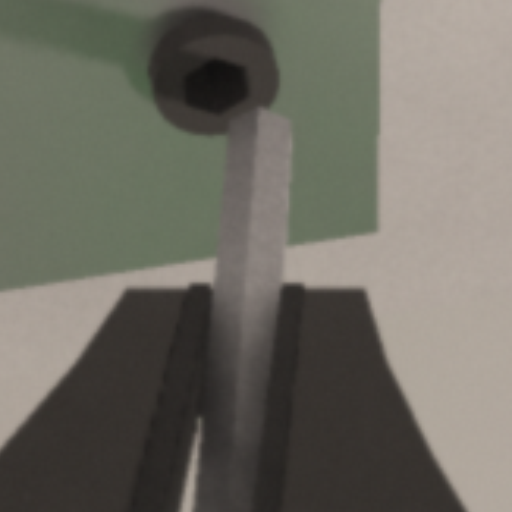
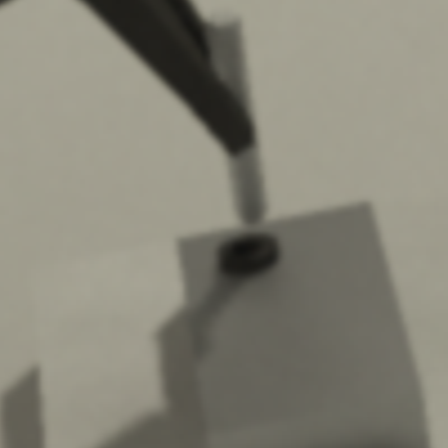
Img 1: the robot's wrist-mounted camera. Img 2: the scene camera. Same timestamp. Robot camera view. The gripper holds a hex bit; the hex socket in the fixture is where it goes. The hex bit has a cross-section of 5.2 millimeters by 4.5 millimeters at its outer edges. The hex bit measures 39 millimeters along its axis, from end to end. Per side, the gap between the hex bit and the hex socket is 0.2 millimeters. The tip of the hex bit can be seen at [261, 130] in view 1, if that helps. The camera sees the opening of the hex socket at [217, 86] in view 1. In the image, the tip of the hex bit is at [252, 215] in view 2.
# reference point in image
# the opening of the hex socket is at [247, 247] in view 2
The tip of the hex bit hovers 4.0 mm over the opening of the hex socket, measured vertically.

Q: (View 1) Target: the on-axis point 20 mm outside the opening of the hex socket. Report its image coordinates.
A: [264, 272]
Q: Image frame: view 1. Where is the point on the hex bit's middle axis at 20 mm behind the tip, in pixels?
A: [246, 328]
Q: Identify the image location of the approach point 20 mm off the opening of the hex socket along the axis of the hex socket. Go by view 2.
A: [230, 132]
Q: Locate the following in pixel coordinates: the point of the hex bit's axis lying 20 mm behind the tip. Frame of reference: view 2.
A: [237, 115]
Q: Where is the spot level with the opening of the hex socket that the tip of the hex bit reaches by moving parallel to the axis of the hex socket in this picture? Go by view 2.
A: [255, 238]
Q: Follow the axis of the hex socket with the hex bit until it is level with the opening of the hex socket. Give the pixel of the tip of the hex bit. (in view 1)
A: [251, 97]
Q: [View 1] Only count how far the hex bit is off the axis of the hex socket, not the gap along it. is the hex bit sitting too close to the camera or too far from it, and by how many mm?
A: too far from the camera, 1.9 mm
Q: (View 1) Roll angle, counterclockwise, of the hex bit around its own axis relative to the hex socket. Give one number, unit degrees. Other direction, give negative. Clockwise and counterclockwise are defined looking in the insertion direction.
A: 0
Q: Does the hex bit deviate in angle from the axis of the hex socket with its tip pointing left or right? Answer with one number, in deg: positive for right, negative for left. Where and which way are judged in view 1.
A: 13
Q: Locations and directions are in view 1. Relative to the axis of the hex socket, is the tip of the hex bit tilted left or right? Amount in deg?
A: 13 degrees right
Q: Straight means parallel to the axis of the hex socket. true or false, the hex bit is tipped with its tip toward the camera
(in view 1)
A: false
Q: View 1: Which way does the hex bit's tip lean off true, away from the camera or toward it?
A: Away
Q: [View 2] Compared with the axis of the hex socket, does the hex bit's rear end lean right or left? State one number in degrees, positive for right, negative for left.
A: 0
